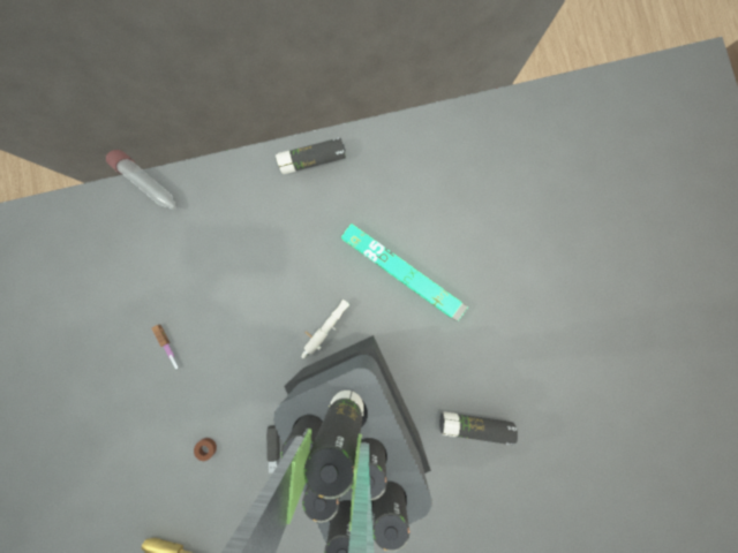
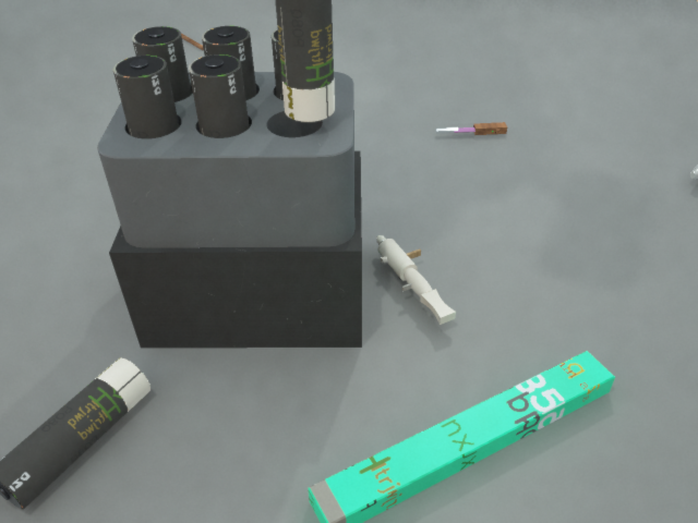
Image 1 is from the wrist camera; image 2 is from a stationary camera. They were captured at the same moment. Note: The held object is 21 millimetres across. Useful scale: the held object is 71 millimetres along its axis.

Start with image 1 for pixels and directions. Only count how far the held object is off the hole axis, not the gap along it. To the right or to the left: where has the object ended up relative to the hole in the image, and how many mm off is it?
To the left, 3.1 mm
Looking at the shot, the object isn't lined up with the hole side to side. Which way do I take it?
Right
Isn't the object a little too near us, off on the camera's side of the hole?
Yes
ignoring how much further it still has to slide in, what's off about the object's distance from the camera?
it's too close
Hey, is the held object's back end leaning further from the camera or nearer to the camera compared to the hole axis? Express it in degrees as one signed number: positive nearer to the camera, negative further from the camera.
0
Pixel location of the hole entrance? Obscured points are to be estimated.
(350, 413)
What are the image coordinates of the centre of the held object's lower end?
(347, 406)
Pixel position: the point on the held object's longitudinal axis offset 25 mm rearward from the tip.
(342, 423)
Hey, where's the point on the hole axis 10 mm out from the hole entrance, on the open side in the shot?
(348, 419)
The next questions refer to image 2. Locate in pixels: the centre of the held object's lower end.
(309, 110)
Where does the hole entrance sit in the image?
(294, 123)
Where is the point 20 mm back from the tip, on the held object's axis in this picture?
(307, 64)
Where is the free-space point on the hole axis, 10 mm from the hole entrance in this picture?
(293, 101)
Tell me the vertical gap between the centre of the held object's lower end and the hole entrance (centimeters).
0.71 cm
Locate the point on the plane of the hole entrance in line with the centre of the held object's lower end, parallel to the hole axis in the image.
(310, 124)
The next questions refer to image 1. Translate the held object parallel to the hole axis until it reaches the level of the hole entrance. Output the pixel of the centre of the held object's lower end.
(348, 402)
